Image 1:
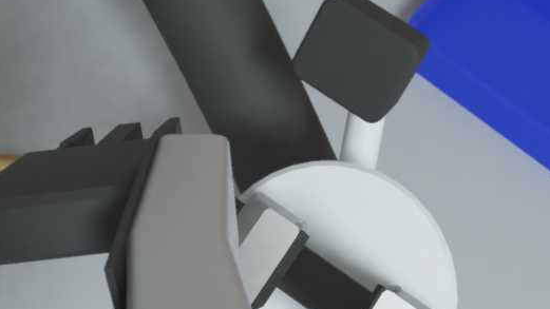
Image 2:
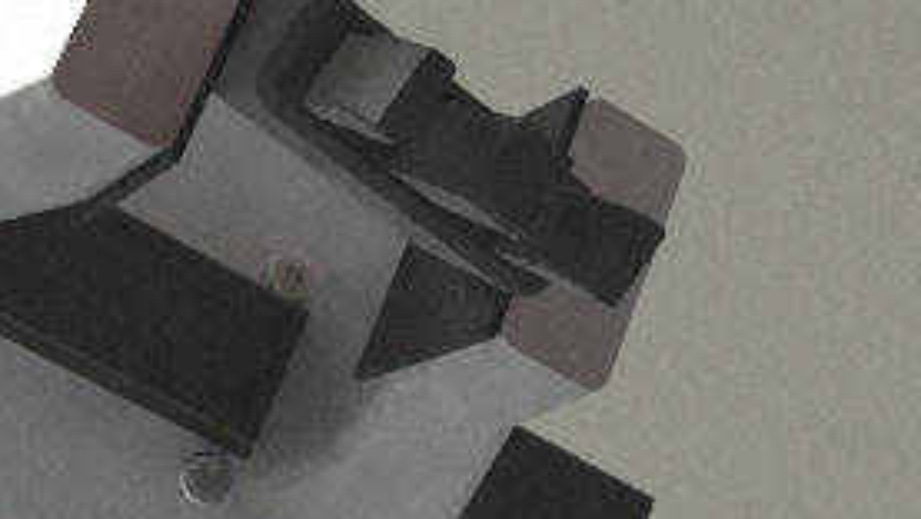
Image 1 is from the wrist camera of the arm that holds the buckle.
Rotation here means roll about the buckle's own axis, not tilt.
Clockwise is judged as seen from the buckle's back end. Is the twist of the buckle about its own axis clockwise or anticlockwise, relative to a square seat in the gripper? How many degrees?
7 degrees anticlockwise
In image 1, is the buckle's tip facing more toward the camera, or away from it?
away
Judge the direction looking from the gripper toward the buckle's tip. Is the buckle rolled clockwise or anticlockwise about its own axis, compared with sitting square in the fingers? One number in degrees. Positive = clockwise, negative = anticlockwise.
-7
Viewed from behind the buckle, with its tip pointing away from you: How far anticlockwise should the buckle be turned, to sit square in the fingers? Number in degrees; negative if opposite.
-7
